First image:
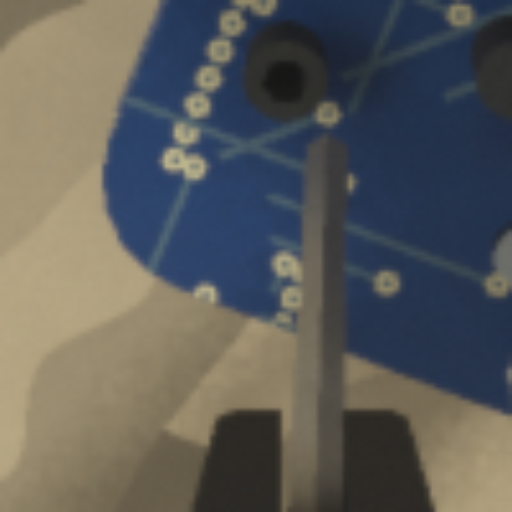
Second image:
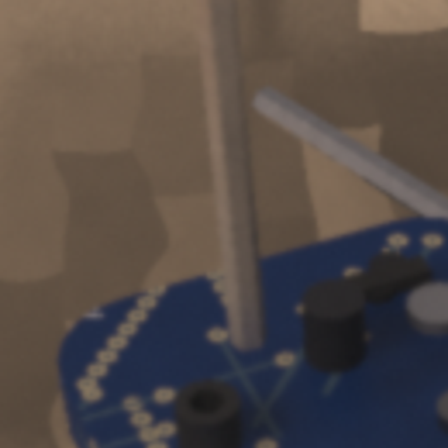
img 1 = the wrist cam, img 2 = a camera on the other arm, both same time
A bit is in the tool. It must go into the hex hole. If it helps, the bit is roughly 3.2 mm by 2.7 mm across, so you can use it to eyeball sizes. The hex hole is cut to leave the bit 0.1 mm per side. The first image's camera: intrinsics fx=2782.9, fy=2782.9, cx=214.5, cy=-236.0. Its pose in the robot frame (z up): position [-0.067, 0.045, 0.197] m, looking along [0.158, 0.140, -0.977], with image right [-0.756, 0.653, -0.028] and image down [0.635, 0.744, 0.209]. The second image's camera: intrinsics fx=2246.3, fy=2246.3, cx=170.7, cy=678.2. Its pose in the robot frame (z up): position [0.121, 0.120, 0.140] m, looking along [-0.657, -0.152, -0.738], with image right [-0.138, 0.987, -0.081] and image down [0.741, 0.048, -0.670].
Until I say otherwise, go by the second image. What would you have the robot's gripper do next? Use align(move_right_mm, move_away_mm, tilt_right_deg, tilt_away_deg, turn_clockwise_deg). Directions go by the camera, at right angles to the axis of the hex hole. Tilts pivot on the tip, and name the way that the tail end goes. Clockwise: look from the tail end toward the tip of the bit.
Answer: align(-4.0, 0.5, 1, 0, 23)
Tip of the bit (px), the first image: [327, 155]
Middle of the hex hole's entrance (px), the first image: [285, 81]
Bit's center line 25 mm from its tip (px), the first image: [322, 298]
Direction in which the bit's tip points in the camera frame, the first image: [0.05, -0.20, 0.98]
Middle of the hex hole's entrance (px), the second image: [206, 401]
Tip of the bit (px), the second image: [249, 340]
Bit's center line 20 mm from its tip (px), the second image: [229, 142]
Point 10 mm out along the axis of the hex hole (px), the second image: [198, 310]
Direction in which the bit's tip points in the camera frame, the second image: [0.10, 0.66, 0.74]
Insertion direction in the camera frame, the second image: [0.08, 0.67, 0.74]
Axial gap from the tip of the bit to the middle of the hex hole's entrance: 6.7 mm
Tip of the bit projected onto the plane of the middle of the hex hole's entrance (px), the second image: [253, 401]
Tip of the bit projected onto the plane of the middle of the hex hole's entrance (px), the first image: [325, 121]

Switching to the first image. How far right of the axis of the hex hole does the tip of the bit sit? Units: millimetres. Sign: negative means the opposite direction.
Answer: 2.8

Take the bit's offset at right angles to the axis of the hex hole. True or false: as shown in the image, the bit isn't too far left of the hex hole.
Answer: True

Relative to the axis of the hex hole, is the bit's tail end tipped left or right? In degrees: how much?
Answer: 1° left
